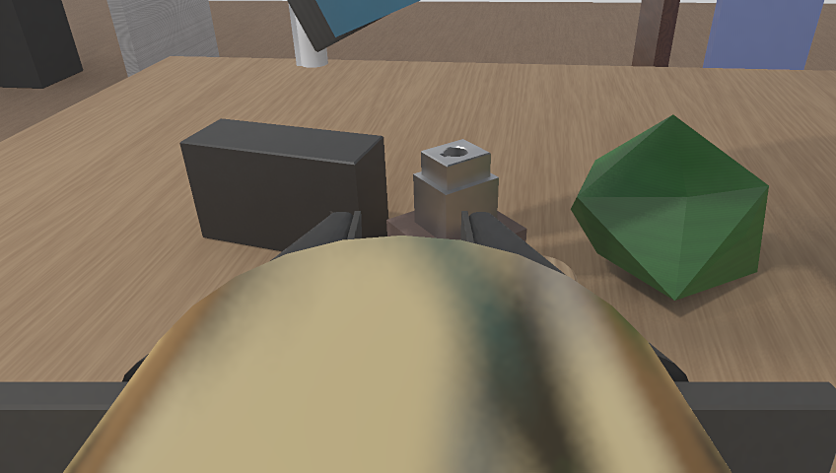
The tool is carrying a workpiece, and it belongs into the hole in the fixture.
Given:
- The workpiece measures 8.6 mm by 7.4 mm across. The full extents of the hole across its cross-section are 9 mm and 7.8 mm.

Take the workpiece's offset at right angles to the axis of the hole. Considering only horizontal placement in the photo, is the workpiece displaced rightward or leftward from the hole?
It's displaced leftward.

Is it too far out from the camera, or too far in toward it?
Too far in toward the camera, 13.1 mm.

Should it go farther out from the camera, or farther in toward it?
Farther out from the camera, 13.1 mm.

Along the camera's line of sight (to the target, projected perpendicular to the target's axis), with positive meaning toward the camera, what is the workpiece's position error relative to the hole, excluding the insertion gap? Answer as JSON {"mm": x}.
{"mm": 13.1}
